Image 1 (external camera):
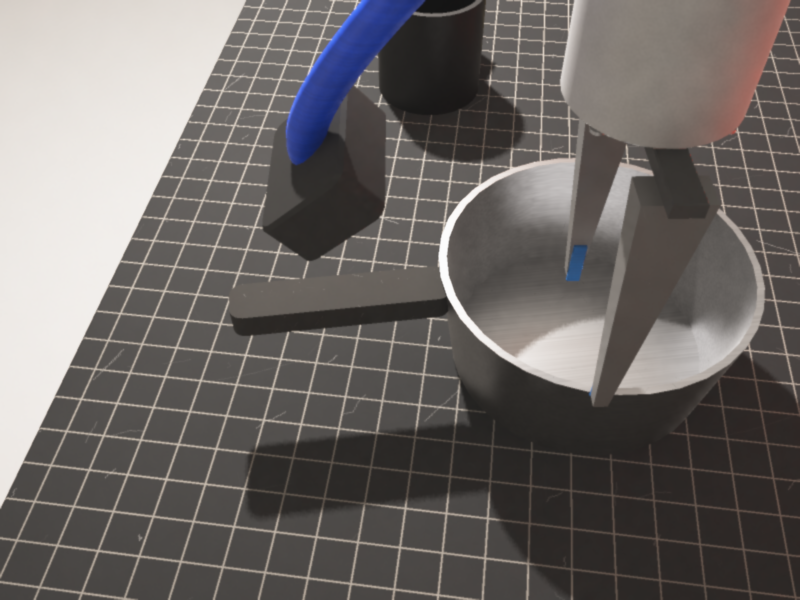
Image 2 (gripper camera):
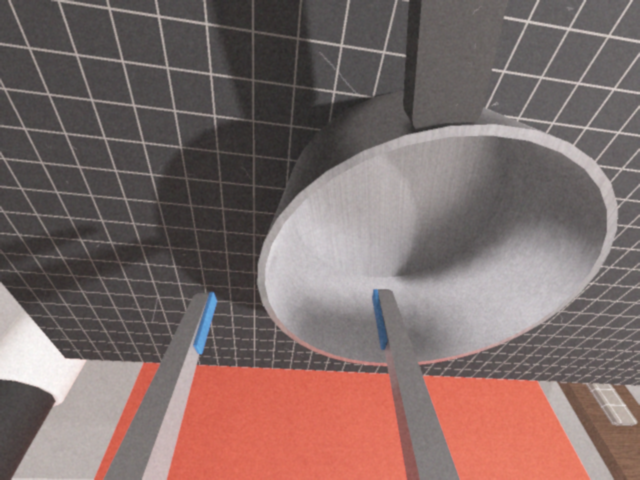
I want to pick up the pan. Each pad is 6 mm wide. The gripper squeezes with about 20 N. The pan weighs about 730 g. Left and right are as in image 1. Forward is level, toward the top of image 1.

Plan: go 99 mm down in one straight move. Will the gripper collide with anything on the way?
Yes.
